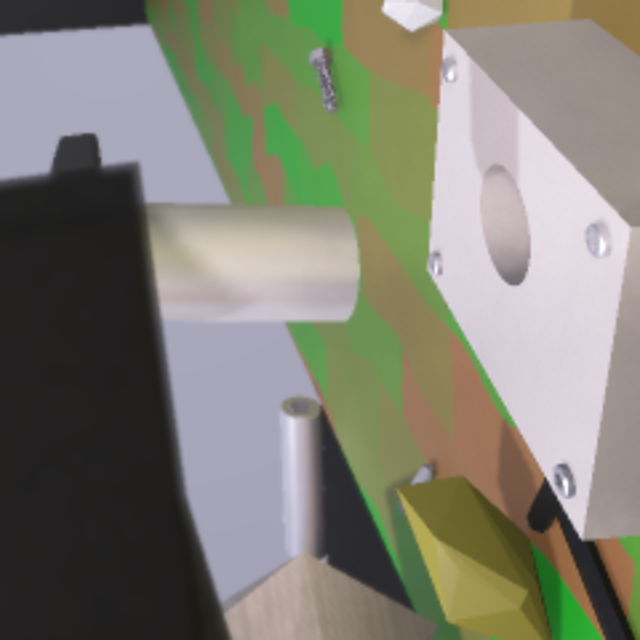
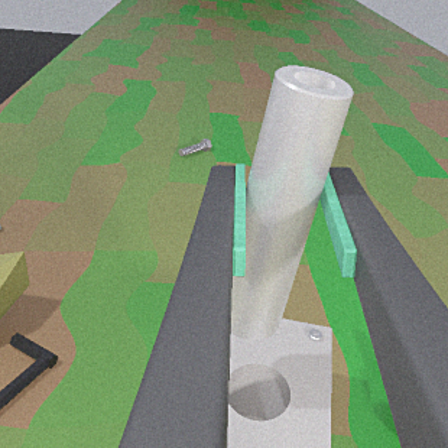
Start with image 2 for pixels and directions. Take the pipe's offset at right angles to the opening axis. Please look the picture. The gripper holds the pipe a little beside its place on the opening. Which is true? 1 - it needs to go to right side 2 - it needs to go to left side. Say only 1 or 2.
1
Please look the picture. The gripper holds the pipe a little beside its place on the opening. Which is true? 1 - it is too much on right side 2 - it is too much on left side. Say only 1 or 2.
2
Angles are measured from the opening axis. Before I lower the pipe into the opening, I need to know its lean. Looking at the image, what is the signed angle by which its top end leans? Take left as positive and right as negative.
-7°
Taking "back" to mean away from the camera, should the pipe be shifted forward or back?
forward
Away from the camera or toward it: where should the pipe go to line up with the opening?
Toward it
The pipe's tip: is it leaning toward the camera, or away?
away
